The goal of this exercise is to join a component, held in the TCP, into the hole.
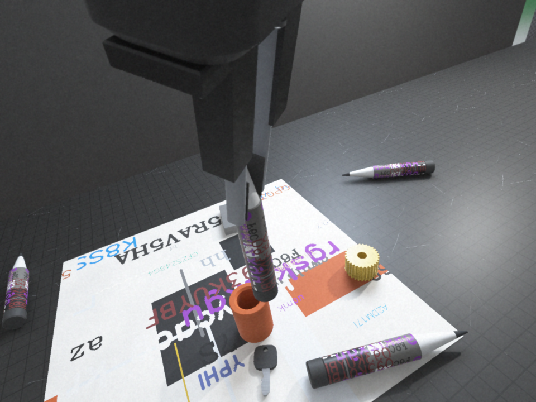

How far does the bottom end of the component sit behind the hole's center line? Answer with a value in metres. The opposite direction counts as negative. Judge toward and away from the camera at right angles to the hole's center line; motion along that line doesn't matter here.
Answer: -0.0159
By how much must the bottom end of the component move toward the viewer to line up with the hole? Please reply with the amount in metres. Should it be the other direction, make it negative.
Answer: -0.0159
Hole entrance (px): (248, 297)
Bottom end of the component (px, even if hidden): (266, 292)
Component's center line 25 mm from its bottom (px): (261, 269)
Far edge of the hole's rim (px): (245, 288)
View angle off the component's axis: 38 degrees
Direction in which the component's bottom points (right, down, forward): [0.13, 0.81, 0.58]
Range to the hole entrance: 25.6 cm
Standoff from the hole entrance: 0.0202 m
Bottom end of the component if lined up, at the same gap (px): (243, 281)
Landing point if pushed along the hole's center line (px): (269, 308)
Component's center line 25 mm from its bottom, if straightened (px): (261, 269)
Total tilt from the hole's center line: 0 degrees
